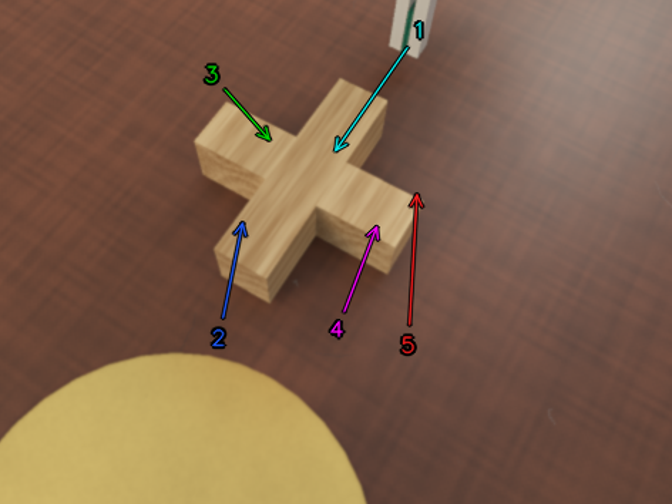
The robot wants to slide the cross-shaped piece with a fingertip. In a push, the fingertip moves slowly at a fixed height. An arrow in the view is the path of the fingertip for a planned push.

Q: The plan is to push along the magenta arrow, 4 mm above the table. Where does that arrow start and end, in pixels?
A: From [344, 311] to [376, 227]

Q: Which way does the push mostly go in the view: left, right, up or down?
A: up

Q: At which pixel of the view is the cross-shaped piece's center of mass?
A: [306, 187]

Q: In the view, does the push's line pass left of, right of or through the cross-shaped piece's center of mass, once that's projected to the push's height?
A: Right of it

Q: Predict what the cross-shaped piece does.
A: It slides, and turns counterclockwise by about 20° (seen from above).
